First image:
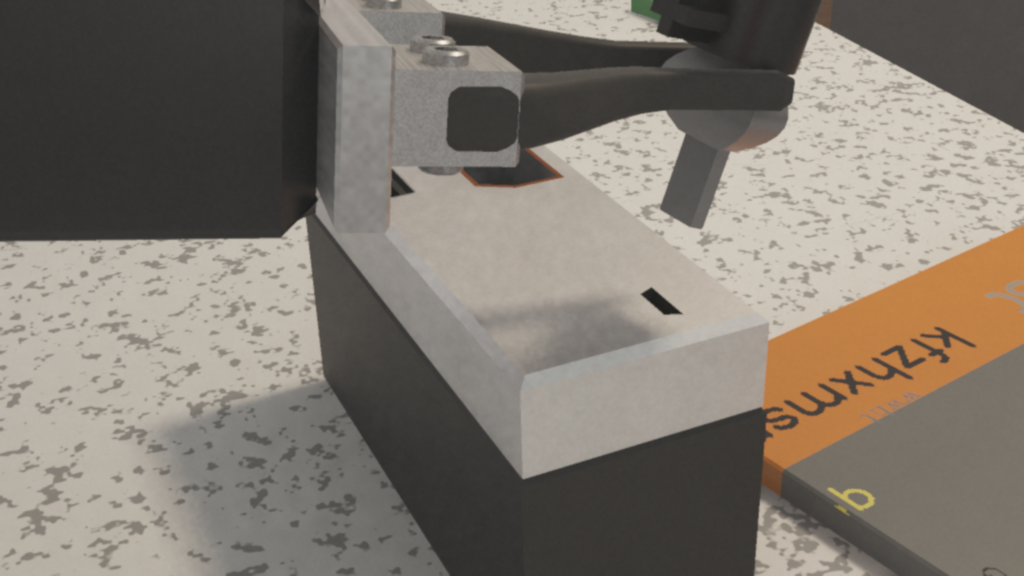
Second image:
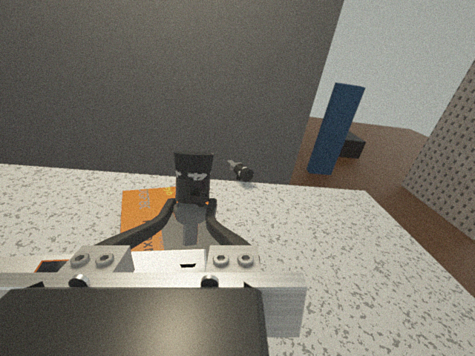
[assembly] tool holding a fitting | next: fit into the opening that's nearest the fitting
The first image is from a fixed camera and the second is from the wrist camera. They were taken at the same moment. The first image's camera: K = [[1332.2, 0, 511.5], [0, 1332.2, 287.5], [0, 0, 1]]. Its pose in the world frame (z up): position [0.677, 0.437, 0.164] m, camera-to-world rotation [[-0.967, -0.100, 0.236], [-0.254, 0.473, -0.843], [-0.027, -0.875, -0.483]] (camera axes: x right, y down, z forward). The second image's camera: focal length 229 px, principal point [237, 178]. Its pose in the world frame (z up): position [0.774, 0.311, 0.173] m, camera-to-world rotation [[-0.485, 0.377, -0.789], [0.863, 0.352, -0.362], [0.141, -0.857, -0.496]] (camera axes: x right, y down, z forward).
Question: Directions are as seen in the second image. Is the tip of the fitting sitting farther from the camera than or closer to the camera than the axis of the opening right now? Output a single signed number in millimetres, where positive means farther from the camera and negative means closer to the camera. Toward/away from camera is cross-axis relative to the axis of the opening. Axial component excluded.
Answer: 2

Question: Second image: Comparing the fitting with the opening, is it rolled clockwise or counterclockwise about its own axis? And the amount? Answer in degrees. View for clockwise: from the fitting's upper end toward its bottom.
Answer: Counterclockwise, 14°

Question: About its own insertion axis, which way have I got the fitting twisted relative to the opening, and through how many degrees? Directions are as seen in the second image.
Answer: Counterclockwise, through 14 degrees.

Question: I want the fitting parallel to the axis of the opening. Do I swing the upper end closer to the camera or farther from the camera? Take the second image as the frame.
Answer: Closer

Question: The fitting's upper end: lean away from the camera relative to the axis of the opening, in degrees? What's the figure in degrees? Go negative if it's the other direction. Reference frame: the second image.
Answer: 20

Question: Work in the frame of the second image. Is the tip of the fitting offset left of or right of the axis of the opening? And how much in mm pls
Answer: Right, 1 mm
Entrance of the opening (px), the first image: [659, 302]
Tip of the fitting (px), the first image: [678, 218]
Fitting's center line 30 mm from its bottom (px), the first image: [746, 25]
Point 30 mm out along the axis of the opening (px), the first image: [665, 121]
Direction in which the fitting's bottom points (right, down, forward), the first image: [-0.28, 0.90, 0.34]
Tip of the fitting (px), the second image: [190, 244]
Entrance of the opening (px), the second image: [188, 265]
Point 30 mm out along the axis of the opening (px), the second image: [190, 225]
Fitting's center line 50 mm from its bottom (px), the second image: [194, 153]
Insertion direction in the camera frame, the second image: [-0.14, 0.86, 0.50]
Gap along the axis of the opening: 14 mm
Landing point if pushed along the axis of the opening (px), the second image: [189, 262]
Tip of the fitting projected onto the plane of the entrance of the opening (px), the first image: [675, 301]
